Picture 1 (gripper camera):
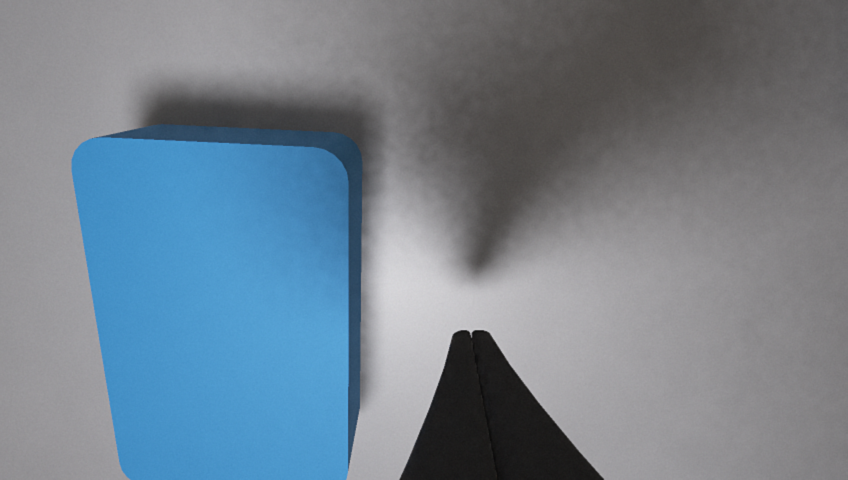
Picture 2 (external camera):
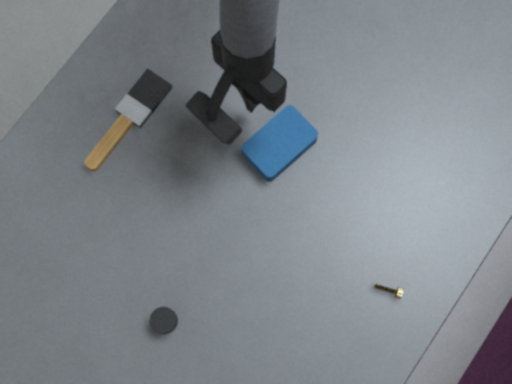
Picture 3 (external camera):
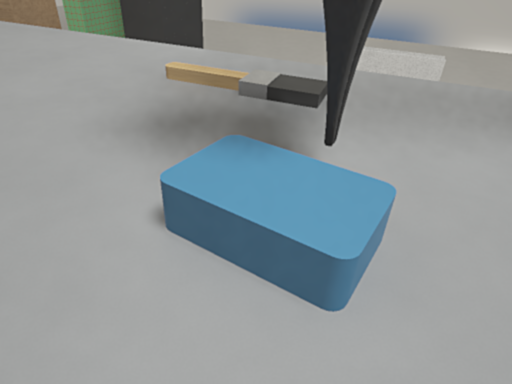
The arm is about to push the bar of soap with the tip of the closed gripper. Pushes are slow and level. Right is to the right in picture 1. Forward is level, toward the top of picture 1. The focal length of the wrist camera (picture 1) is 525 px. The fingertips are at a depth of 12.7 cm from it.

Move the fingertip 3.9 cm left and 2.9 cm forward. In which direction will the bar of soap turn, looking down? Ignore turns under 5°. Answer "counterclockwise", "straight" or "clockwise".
counterclockwise

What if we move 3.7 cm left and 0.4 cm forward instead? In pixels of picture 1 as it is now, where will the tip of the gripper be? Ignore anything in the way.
(314, 322)
